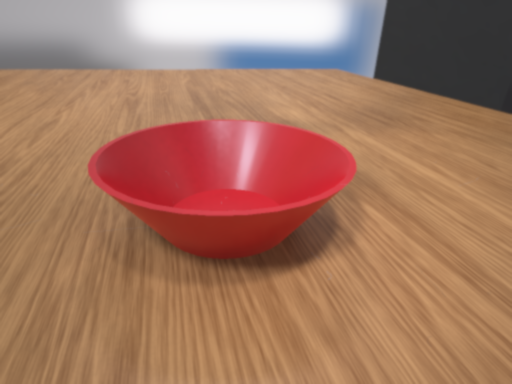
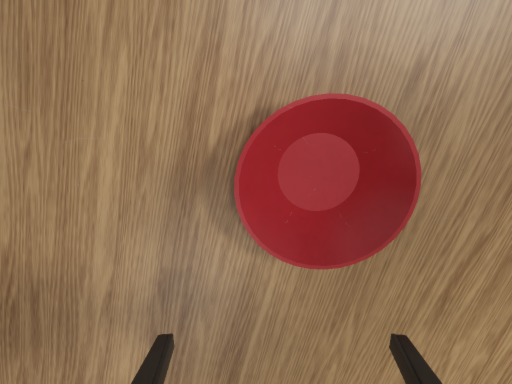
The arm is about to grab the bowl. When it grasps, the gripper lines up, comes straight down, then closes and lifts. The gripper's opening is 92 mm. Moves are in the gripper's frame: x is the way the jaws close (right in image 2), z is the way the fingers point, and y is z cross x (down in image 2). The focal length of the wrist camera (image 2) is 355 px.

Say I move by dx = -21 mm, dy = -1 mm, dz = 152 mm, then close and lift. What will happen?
It swings in the fingers, since they grip too far from its center of mass.

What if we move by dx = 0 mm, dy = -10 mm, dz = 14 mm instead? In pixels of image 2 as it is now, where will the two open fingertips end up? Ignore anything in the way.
[178, 299] and [382, 299]
